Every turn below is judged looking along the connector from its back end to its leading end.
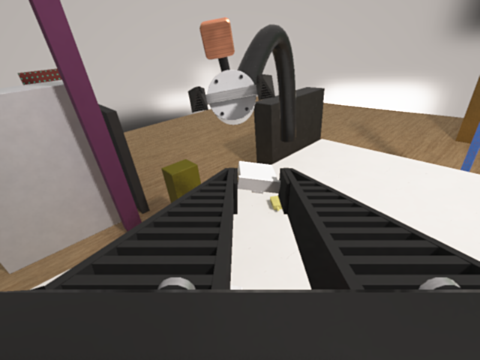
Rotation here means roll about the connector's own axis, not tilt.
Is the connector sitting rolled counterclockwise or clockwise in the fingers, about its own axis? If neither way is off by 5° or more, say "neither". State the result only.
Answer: clockwise
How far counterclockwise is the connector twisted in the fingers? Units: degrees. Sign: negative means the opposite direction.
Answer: -8
